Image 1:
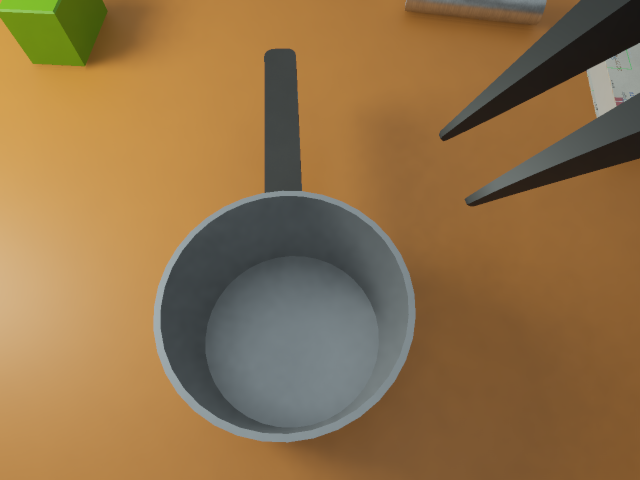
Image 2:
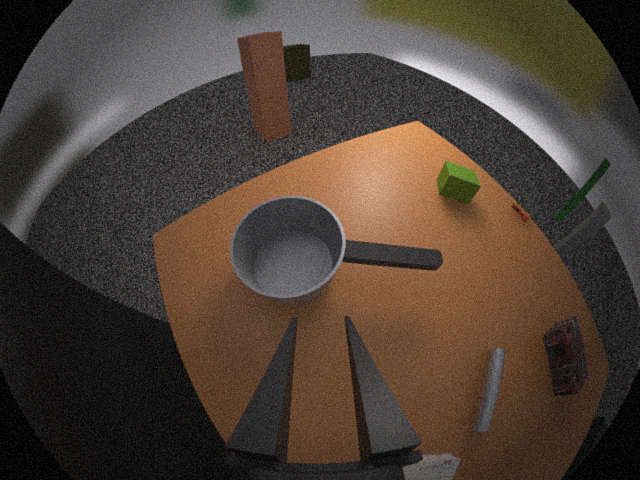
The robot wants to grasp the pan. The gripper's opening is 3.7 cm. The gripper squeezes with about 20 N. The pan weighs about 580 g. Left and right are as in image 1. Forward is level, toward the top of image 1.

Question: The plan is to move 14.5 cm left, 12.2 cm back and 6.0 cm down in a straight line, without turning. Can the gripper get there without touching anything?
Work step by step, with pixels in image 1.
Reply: Path of the gripper's tip: [453, 169] to [161, 442]
Height above the table: 10.6 cm to 4.6 cm
After 15.2 cm, a finger hits the pan at [233, 423].
Answer: No.
